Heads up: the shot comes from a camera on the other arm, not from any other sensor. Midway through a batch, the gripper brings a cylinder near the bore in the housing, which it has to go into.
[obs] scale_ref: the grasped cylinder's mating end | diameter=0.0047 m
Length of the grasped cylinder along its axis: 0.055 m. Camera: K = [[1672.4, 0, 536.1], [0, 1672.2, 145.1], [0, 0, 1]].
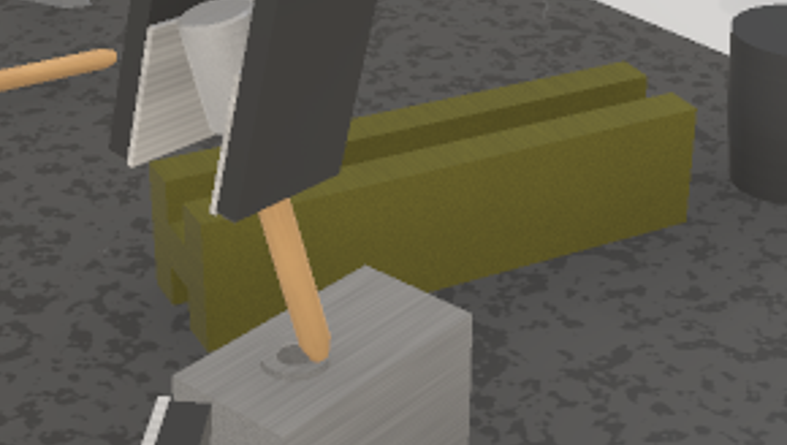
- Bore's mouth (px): (295, 353)
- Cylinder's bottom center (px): (319, 356)
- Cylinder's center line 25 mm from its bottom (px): (275, 209)
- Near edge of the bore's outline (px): (295, 364)
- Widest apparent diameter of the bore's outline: 38 px
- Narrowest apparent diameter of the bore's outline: 21 px
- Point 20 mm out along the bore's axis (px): (292, 235)
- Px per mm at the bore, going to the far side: 3.8
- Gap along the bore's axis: 0.12 cm
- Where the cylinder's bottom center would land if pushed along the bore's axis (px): (319, 363)

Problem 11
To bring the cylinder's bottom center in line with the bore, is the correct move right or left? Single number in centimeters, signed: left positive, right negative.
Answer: 0.35

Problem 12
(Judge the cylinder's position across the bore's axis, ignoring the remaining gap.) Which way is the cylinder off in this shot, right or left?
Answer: It's off to the right.

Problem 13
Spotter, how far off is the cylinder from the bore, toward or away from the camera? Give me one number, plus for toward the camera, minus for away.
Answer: +2.8 mm
